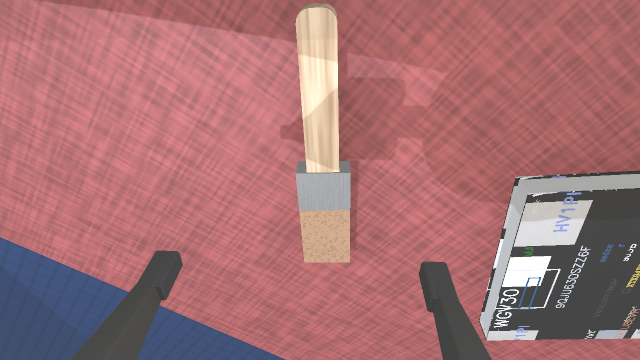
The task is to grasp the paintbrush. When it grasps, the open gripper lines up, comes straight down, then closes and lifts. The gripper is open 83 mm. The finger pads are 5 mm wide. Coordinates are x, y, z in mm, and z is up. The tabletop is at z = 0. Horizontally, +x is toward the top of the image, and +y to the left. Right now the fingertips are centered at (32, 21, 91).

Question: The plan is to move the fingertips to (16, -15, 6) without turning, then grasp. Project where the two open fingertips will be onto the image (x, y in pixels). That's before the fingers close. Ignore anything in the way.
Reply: (302, 167) and (449, 172)

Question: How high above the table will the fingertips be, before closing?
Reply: 6 mm

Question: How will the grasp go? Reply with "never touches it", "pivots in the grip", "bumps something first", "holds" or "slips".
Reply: bumps something first

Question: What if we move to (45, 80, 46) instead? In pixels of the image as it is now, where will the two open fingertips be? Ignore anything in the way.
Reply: (78, 156) and (266, 162)

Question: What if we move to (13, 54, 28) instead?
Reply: (169, 193) and (326, 199)
